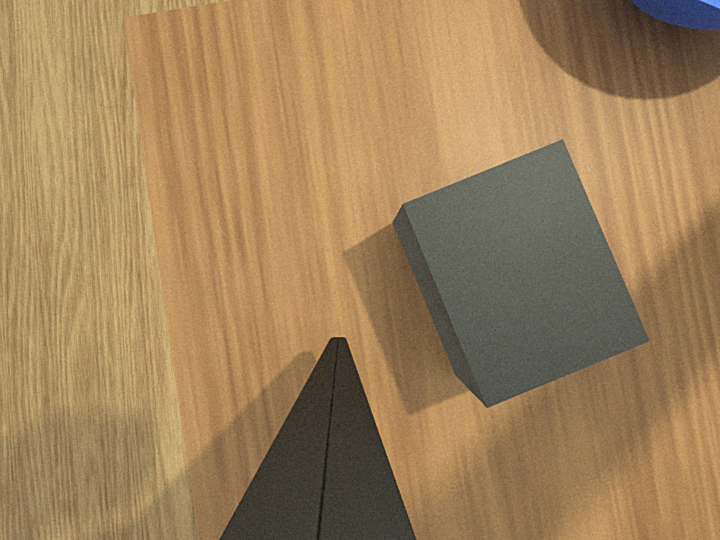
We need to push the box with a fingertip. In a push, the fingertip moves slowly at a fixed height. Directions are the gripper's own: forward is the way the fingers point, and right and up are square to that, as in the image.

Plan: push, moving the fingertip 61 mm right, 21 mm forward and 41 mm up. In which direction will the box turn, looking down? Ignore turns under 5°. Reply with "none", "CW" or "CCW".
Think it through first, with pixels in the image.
The push goes from [338, 341] to [473, 239].
In the image, it goes mostly right.
The center of mass is at [501, 272]. Projected to the push's height, it's at [507, 272].
The push's line passes above the center of mass.
Pushing right, above the center of mass, turns it clockwise.
Answer: CW

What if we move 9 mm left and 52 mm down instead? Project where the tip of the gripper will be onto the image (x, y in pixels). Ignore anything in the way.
[325, 420]
